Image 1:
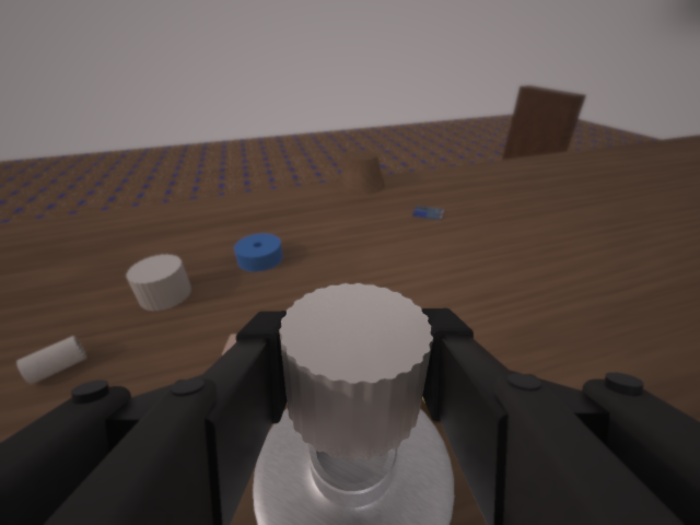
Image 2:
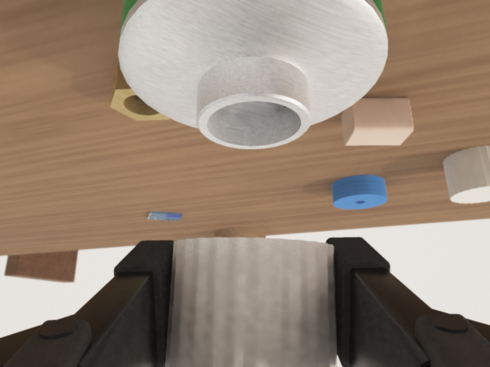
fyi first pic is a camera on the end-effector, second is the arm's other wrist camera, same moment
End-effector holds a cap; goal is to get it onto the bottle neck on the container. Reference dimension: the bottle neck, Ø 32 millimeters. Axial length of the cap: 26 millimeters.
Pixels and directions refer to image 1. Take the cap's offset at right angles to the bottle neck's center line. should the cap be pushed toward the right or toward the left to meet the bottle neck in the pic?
toward the left
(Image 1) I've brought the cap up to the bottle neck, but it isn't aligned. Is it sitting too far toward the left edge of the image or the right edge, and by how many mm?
The right edge, 0.7 mm
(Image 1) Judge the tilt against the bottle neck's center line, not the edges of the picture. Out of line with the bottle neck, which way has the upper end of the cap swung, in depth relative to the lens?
Away from the lens
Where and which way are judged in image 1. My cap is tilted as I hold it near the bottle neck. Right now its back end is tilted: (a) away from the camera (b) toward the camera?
a
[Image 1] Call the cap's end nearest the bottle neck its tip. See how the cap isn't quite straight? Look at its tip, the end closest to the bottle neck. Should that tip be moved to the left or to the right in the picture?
Right
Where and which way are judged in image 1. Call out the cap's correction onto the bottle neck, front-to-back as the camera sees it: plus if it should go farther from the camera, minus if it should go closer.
+3.9 mm
